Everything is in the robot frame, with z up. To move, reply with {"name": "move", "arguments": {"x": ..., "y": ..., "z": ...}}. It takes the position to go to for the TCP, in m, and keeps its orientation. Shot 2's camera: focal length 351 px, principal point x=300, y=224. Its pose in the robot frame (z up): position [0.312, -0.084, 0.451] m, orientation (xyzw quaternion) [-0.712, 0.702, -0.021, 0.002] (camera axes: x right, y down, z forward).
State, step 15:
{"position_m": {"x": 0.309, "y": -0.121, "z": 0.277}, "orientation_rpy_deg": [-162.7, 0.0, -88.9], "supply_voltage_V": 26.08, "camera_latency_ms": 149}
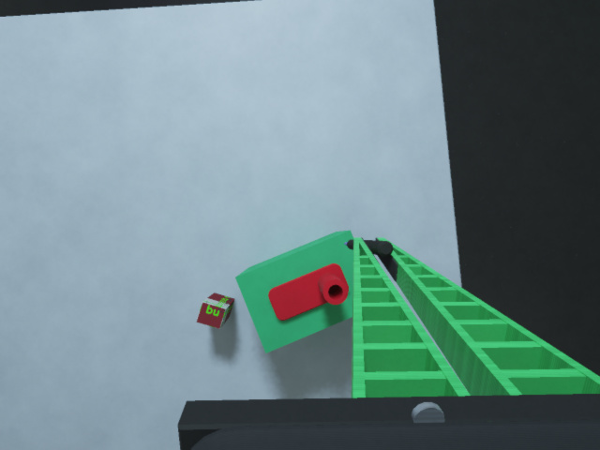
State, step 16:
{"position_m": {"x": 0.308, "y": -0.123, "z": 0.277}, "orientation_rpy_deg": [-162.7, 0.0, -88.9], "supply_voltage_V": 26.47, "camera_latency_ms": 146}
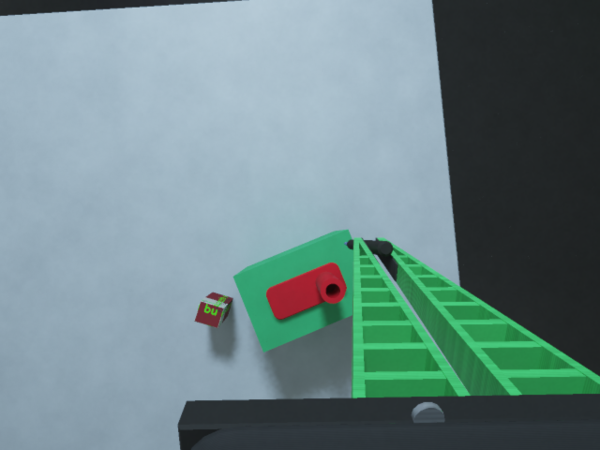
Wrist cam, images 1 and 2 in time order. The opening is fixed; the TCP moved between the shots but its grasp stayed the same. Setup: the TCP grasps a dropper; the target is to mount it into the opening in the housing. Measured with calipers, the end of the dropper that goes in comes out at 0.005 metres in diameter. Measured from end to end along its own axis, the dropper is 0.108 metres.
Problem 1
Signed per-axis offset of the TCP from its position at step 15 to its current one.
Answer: {"x": -0.001, "y": -0.002, "z": 0.000}
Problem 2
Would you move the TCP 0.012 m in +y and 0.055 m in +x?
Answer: {"name": "move", "arguments": {"x": 0.363, "y": -0.111, "z": 0.277}}
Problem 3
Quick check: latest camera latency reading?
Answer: 146 ms
